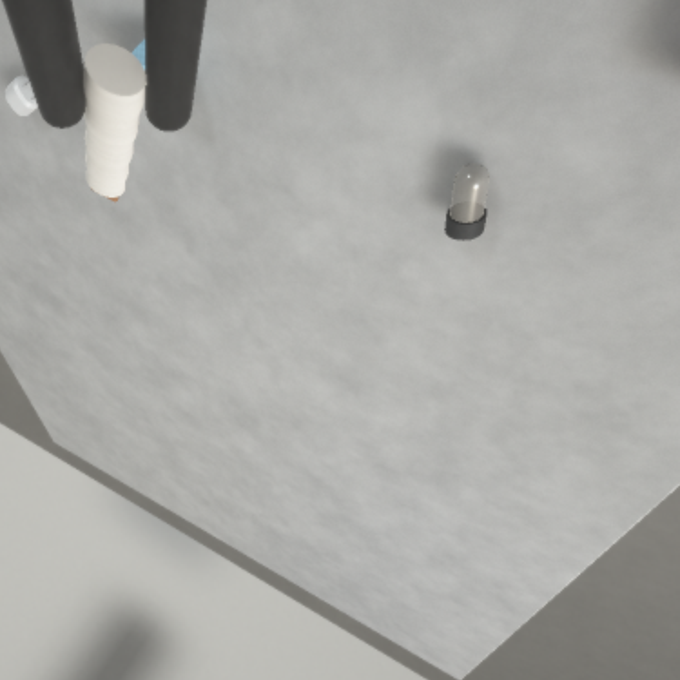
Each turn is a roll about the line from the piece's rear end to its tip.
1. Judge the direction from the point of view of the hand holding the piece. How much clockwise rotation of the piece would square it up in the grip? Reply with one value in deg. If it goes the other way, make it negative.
-24
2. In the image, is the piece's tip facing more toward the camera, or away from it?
away
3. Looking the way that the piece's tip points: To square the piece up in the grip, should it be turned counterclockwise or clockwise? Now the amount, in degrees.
counterclockwise, 24°
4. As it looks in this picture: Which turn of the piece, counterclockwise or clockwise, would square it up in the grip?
counterclockwise
